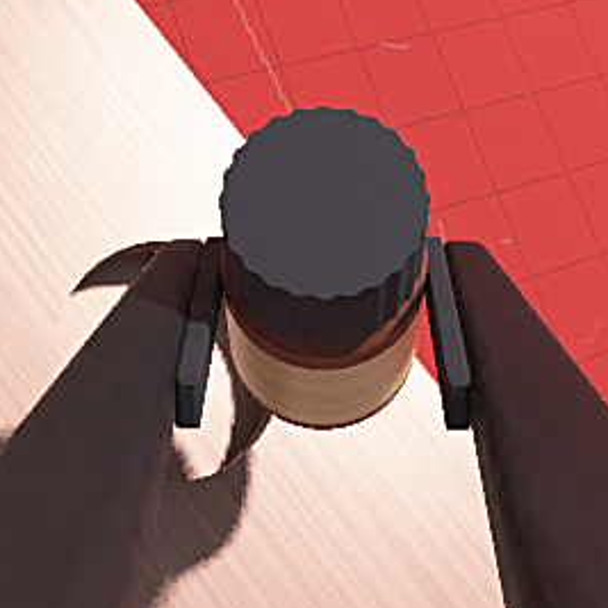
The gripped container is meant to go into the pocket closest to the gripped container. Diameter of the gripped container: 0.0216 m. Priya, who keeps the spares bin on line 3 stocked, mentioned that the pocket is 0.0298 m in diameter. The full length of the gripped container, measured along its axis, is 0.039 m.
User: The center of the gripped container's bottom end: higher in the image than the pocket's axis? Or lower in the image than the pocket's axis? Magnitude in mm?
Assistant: 1.3 mm lower

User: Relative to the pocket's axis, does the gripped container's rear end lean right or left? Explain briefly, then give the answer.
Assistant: Leading end at [323, 343]
30 mm back along its center line: [324, 236]
If it were straight, that would be at [429, 273]
The difference has a component of 97.5 px left
At about 9.13 px/mm, that's 97.5 / 9.13 = 10.7 mm
Its rear end leans asin(10.7 / 30) = 21° that way, so its leading end points right
Answer: Left

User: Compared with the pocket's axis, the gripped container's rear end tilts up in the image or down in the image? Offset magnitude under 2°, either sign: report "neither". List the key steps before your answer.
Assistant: Leading end at [323, 343]
30 mm back along its center line: [324, 236]
If it were straight, that would be at [429, 273]
The difference has a component of 31.5 px up in the image
At about 9.57 px/mm, that's 31.5 / 9.57 = 3.3 mm
Its rear end leans asin(3.3 / 30) = 6° that way, so its leading end points down in the image
Answer: Up

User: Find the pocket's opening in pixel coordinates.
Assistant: [171, 356]

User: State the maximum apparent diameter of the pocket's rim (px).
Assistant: 242

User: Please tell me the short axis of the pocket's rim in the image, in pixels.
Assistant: 227

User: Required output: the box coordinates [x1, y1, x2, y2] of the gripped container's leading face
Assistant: [249, 274, 397, 417]

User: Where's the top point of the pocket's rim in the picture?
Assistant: [177, 240]

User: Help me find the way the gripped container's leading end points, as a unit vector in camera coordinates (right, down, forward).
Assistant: [0.00, 0.58, 0.81]

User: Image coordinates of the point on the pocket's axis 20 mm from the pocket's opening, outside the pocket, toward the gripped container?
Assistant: [220, 315]

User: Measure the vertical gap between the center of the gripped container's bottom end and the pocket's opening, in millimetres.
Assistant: 17.2

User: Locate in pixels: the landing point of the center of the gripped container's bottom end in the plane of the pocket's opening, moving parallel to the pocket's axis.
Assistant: [274, 376]

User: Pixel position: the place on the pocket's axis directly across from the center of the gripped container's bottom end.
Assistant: [213, 321]

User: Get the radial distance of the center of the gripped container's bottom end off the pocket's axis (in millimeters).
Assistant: 13.7
